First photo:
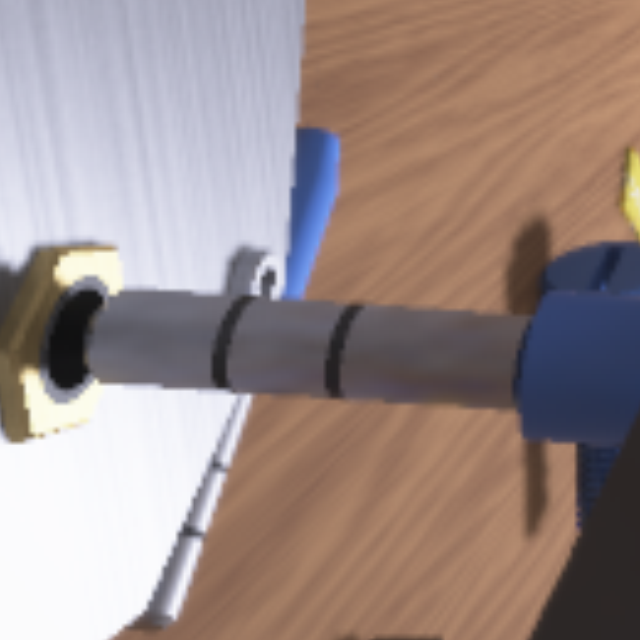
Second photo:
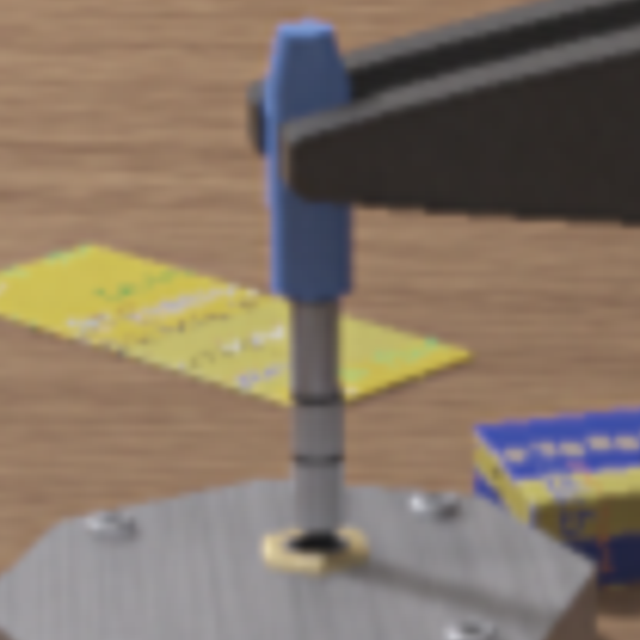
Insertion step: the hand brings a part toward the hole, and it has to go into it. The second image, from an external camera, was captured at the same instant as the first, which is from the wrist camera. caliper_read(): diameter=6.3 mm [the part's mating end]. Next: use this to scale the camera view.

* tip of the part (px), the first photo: (102, 334)
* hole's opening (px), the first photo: (77, 338)
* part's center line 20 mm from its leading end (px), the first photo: (395, 353)
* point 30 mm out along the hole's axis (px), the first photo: (513, 343)
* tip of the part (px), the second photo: (321, 529)
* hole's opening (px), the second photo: (316, 543)
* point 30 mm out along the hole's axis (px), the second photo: (306, 309)
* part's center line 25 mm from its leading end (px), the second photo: (315, 330)
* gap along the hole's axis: 2 mm
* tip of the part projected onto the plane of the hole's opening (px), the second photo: (321, 546)
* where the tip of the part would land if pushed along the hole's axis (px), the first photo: (70, 333)
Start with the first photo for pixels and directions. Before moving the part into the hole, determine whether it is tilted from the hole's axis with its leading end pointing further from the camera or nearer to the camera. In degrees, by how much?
1 degree nearer
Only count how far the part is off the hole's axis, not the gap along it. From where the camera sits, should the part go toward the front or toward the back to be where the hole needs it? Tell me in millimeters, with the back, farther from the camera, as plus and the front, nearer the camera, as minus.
+1 mm
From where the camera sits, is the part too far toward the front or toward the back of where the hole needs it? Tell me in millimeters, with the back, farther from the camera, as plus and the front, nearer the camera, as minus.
-1 mm
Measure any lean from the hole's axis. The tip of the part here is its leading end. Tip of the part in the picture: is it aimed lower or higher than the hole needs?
higher
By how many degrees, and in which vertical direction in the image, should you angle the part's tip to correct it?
3° down
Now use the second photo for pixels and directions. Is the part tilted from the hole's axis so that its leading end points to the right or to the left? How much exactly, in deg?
0 degrees
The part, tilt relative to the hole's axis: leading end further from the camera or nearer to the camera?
nearer
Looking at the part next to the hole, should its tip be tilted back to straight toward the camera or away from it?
Its tip should be tilted back away from the camera.
